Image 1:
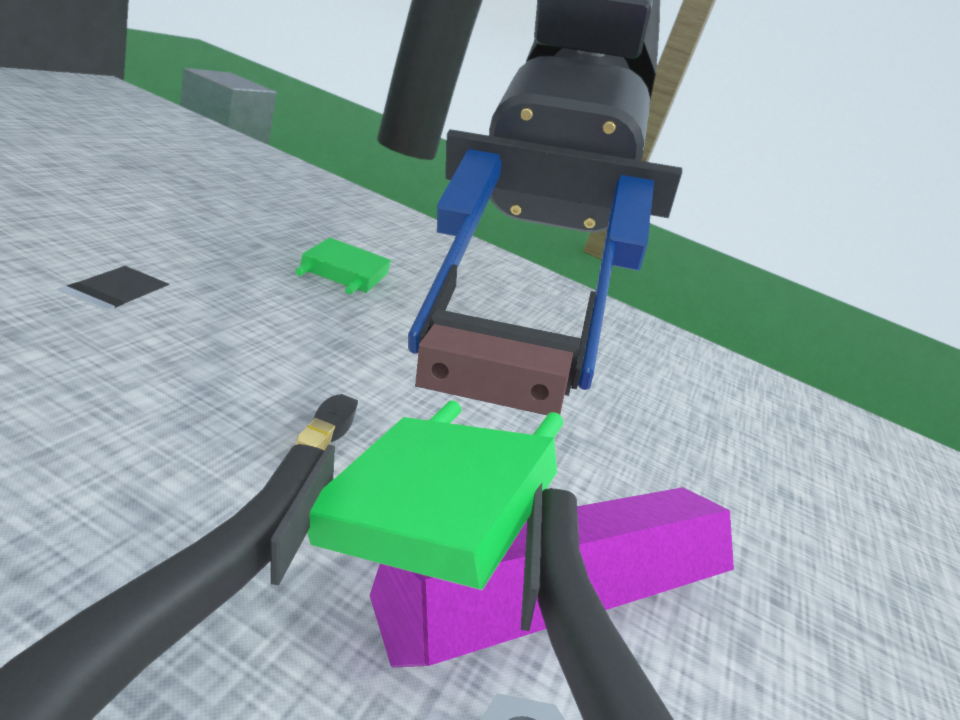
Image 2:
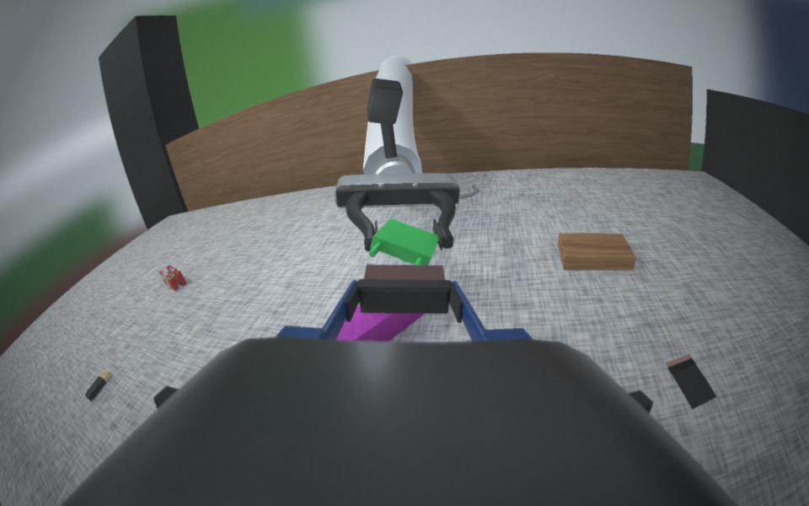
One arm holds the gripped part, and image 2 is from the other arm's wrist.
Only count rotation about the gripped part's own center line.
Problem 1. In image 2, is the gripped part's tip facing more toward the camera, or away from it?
Toward
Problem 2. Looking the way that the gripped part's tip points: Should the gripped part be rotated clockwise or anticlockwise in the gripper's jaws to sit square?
Clockwise
